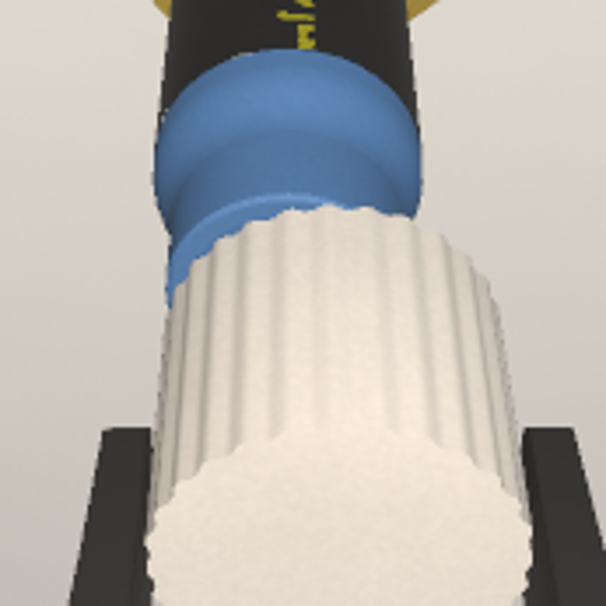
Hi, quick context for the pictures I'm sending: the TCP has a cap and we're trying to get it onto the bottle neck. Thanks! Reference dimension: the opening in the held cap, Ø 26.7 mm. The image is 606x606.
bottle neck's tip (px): [287, 296]
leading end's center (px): [332, 340]
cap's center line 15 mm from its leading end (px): [335, 457]
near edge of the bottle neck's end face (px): [285, 201]
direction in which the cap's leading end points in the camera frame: [0.00, -0.68, 0.73]
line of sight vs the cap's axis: 42 deg
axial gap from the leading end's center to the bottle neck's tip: 15.2 mm
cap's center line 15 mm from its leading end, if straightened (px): [335, 457]
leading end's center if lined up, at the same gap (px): [287, 398]
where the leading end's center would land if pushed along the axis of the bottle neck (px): [329, 239]
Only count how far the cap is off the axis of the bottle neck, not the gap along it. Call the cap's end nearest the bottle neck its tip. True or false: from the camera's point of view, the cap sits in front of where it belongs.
True
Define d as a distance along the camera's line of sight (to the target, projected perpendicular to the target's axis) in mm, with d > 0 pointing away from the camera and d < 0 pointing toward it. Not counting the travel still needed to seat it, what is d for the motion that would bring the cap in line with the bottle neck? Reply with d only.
7.3
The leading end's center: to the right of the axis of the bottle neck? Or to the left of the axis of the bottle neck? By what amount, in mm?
4.3 mm right
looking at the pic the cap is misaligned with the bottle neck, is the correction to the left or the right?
to the left
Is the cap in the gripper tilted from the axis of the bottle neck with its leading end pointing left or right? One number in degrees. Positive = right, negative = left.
0
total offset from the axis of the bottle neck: 8.5 mm
